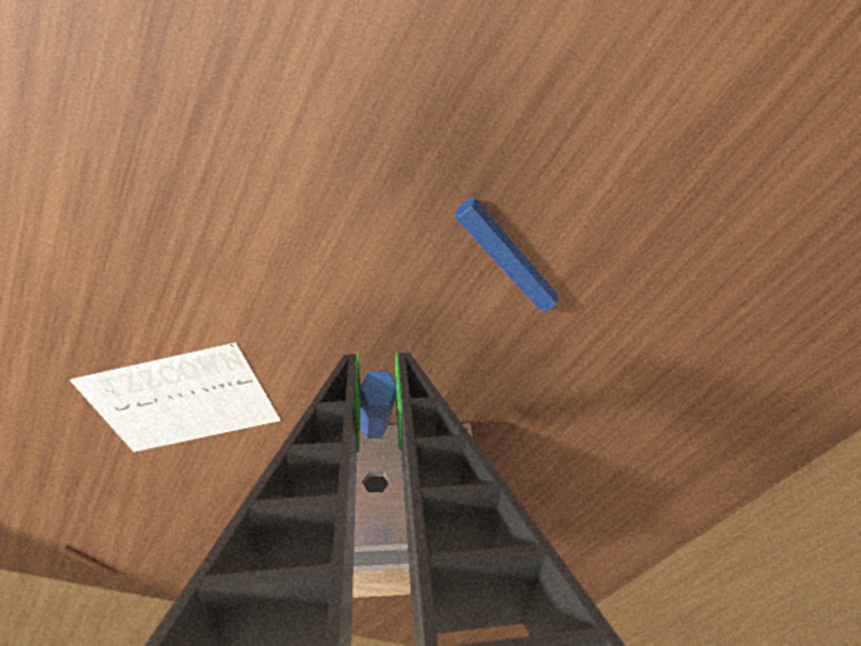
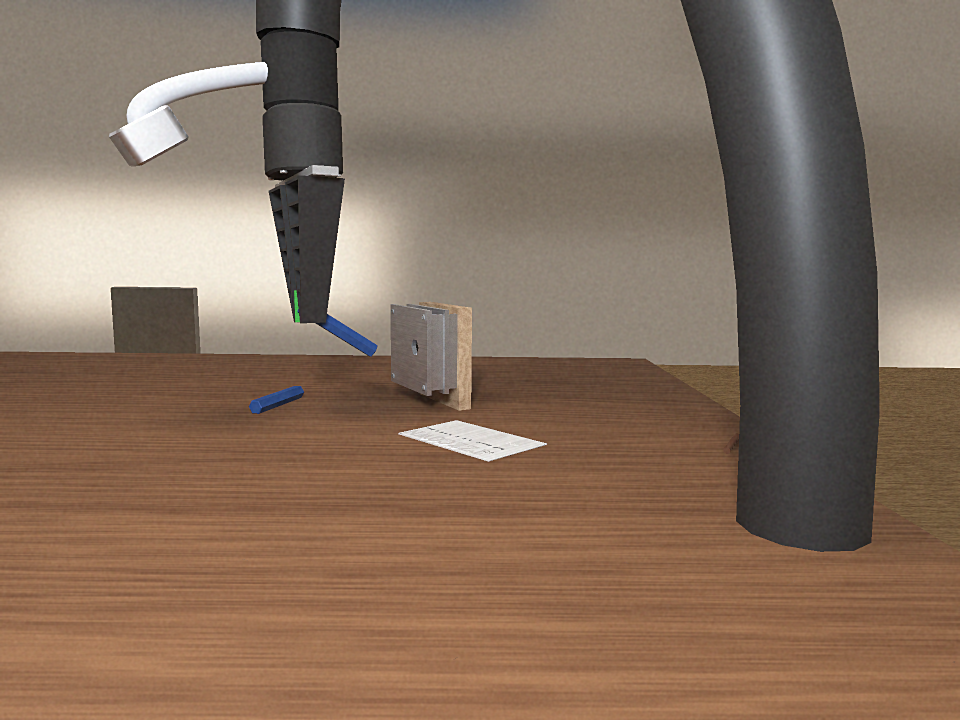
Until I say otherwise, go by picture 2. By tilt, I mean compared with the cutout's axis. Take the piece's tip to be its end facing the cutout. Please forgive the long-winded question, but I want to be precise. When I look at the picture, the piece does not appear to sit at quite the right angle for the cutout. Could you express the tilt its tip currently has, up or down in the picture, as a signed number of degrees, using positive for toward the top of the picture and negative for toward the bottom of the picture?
-34°
